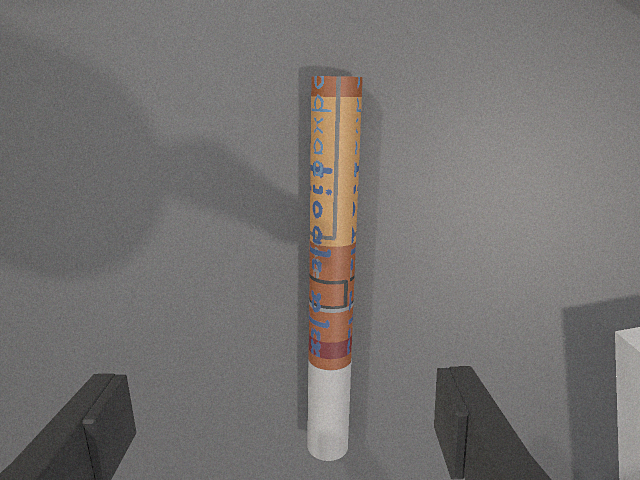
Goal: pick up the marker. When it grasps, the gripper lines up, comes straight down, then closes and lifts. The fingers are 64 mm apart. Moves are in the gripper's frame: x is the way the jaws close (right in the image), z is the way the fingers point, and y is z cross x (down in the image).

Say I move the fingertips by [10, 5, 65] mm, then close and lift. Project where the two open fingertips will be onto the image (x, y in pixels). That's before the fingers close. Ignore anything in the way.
[234, 294] and [420, 290]

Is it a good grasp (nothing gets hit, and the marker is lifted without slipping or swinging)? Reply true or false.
false

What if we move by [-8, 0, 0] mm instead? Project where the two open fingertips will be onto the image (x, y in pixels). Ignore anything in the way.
[93, 404] and [395, 398]

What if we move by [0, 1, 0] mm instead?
[134, 407] and [435, 401]
